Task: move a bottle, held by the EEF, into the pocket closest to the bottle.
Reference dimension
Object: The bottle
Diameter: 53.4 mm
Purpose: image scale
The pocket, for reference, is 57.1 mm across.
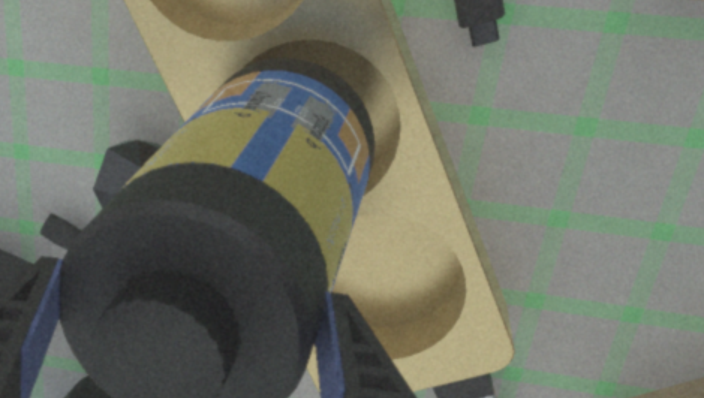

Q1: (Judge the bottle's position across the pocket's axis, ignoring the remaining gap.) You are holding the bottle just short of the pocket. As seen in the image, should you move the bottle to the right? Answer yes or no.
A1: Yes
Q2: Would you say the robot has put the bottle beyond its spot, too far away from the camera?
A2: Yes
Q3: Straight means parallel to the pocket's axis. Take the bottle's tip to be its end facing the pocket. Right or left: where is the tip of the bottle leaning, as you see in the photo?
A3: right
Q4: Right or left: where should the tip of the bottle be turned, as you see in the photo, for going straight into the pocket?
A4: left
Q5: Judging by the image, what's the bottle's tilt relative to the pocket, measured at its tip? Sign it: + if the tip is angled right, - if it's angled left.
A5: 4°
